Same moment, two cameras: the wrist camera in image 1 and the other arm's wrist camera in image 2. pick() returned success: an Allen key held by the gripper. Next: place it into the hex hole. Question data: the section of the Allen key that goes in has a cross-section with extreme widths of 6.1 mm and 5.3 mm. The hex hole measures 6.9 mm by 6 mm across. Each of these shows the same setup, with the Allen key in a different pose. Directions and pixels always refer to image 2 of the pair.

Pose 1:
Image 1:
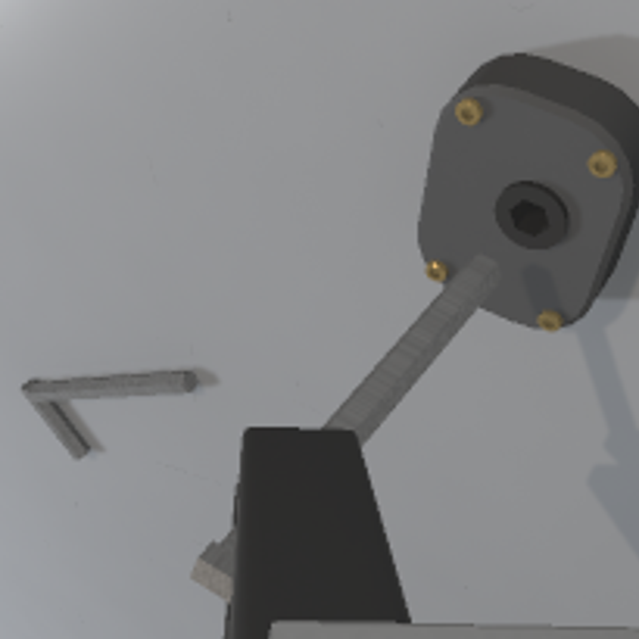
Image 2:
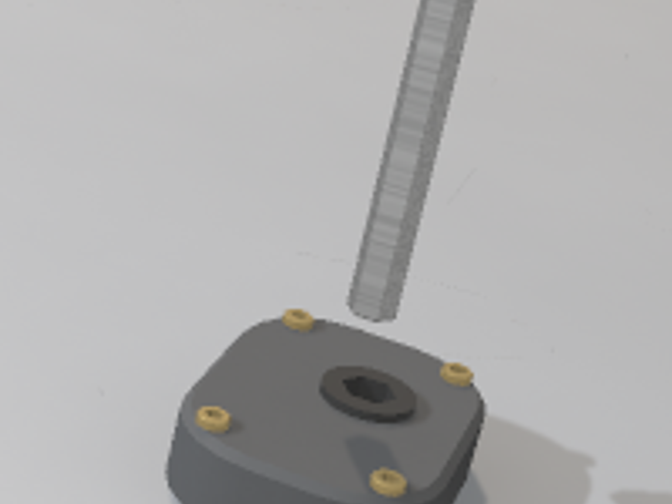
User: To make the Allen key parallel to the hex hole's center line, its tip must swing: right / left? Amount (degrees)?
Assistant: Left, 1°
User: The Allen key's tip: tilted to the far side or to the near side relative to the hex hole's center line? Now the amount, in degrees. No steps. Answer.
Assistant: Near side, 5°
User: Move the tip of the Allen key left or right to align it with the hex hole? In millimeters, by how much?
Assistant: Right, 2.2 mm
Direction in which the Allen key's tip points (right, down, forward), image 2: [-0.18, 0.93, 0.32]
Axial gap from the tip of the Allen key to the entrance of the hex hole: 10.9 mm

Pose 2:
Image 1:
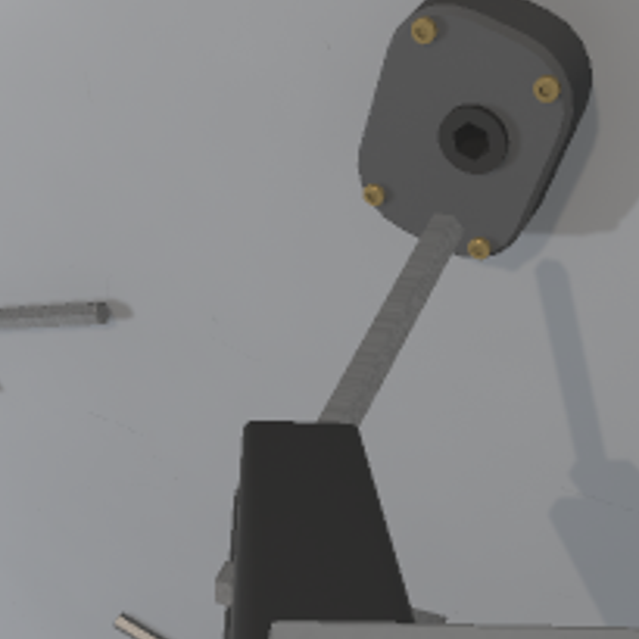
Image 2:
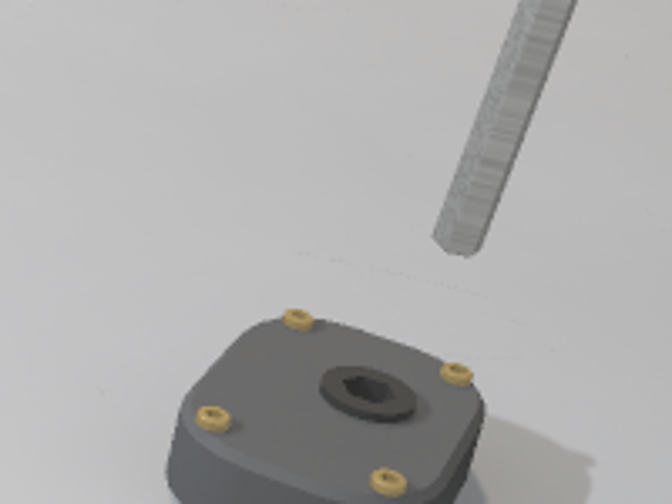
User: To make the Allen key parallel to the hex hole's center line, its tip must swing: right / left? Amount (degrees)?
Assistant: Right, 5°
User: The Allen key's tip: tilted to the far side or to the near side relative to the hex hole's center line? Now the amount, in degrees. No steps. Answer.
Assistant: Far side, 5°
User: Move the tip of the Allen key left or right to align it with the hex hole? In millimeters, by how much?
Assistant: Left, 5.2 mm
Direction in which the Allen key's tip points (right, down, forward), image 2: [-0.22, 0.84, 0.50]
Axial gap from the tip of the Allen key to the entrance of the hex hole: 21.4 mm

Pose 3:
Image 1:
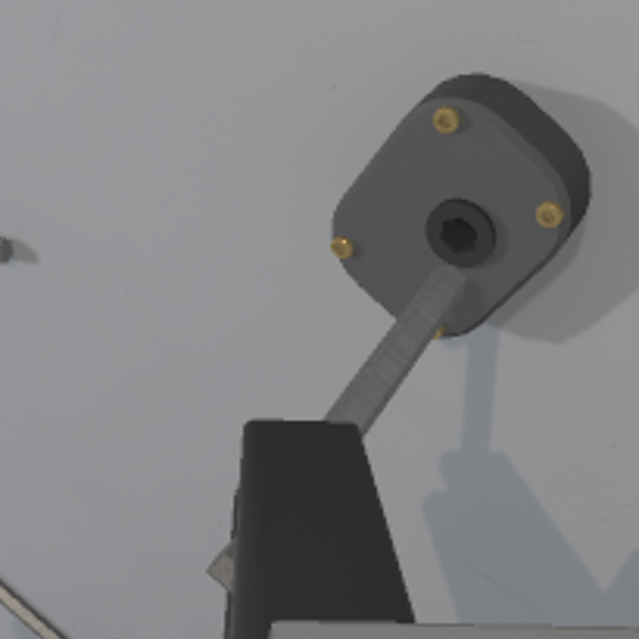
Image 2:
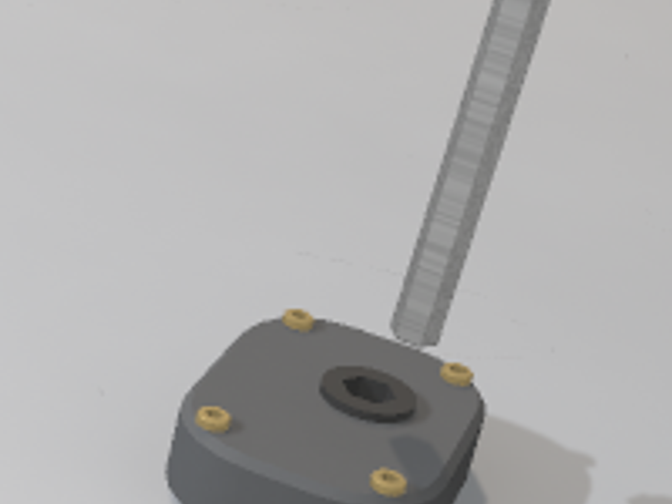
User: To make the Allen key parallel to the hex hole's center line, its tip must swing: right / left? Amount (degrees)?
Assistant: Right, 2°
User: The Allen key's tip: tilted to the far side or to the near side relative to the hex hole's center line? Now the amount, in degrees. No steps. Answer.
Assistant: Near side, 4°
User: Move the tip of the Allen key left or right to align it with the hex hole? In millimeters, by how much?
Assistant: Left, 3.4 mm
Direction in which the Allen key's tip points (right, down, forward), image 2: [-0.22, 0.90, 0.36]
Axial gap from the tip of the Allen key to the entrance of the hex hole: 8.7 mm

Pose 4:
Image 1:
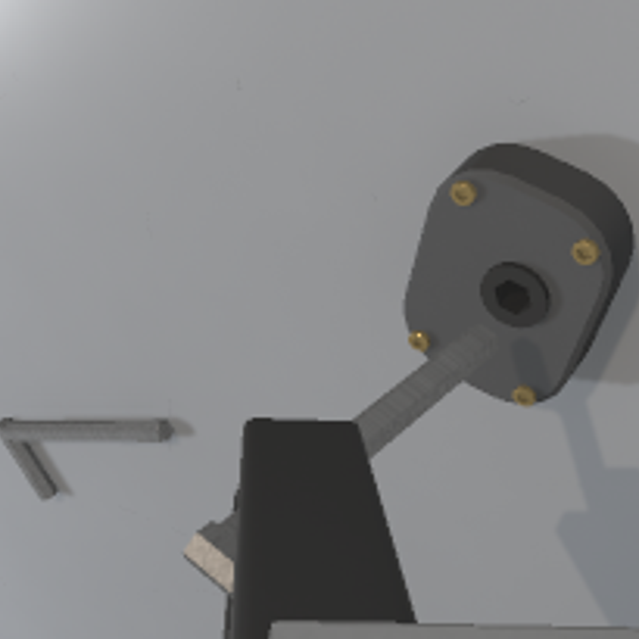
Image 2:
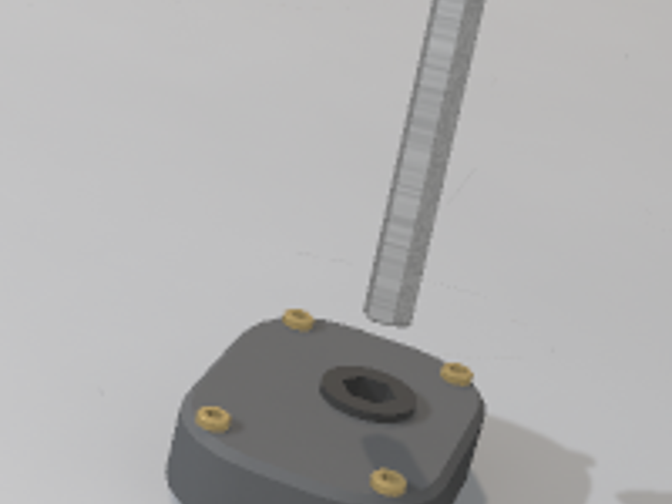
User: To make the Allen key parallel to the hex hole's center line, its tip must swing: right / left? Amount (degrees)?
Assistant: Left, 2°
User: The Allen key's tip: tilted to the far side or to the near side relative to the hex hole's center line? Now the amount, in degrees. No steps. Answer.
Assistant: Near side, 12°
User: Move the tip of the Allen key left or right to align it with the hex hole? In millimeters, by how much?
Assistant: Right, 0.2 mm
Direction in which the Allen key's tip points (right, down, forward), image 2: [-0.18, 0.96, 0.20]
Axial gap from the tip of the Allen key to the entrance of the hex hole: 10.2 mm
